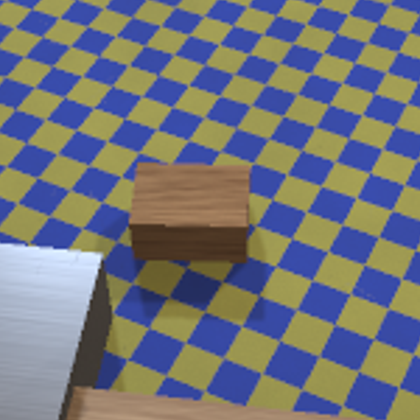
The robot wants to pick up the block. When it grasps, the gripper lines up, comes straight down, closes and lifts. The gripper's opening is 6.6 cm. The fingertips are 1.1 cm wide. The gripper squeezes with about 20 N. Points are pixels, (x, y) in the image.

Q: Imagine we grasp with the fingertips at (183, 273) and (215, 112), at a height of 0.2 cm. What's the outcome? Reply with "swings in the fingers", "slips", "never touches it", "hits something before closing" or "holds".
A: holds
